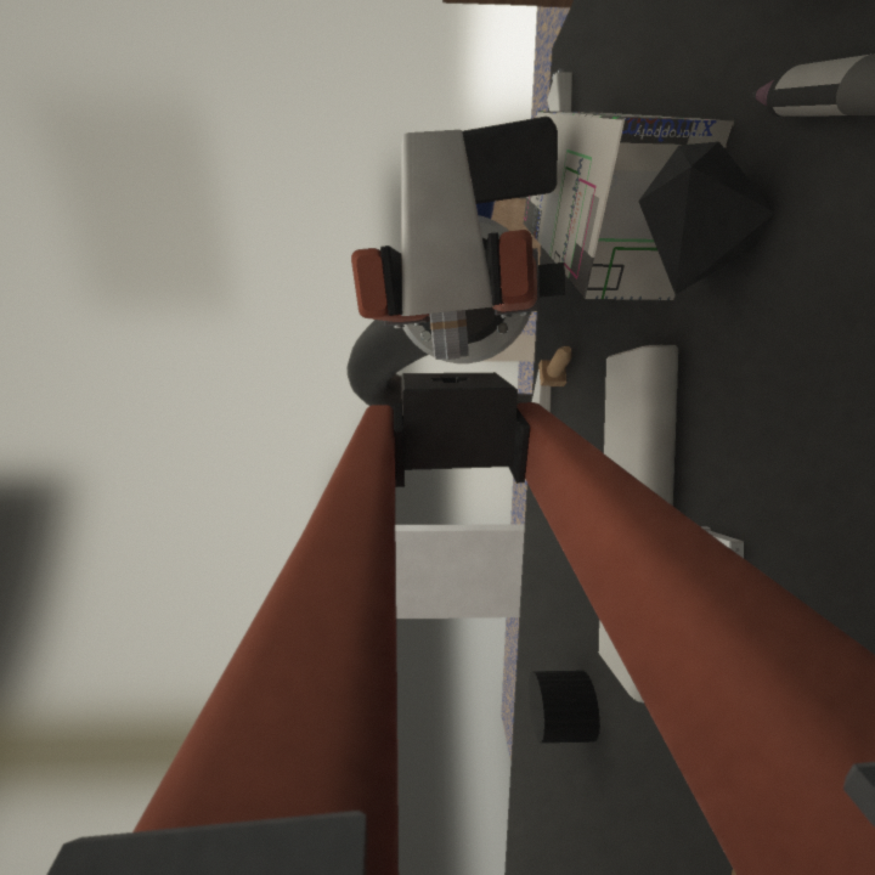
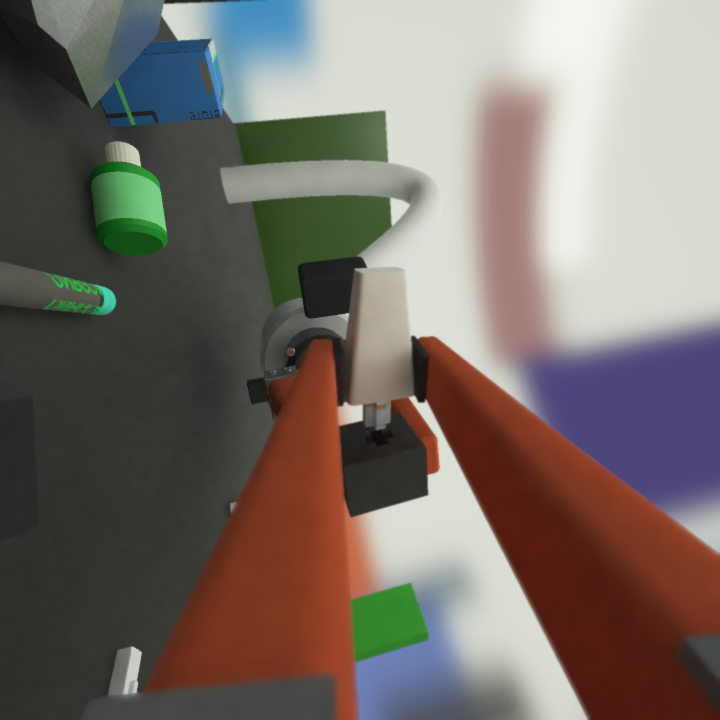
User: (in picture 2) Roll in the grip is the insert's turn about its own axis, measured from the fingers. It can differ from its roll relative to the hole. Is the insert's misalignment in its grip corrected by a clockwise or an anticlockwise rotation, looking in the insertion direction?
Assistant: Clockwise
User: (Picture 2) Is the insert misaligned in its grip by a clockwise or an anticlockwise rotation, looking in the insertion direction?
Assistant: Anticlockwise
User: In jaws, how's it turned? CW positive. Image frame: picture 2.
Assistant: -13°
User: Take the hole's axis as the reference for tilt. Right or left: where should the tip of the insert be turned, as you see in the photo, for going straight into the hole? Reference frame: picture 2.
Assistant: right
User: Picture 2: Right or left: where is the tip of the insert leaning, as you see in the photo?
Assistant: left
